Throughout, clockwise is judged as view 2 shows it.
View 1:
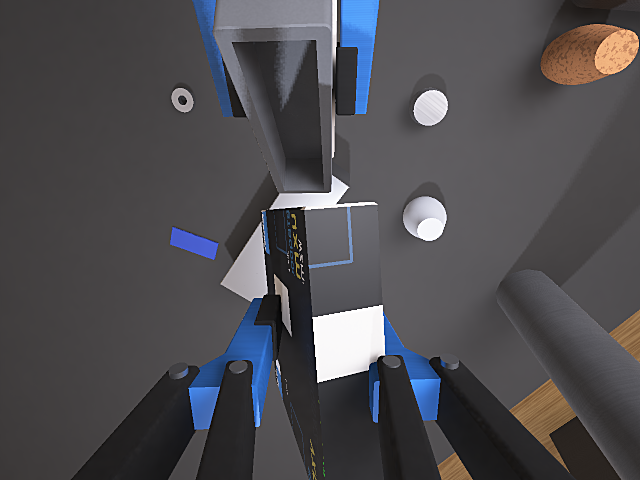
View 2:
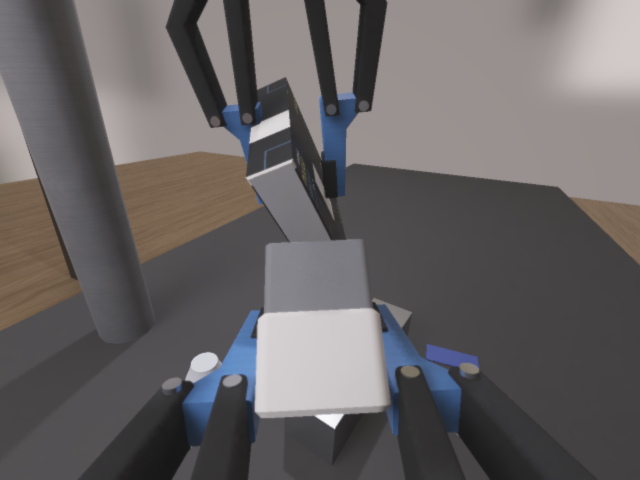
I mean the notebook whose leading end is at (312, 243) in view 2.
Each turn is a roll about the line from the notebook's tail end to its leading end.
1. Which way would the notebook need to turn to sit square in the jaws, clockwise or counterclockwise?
clockwise
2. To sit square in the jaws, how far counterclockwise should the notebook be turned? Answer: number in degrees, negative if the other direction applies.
-16
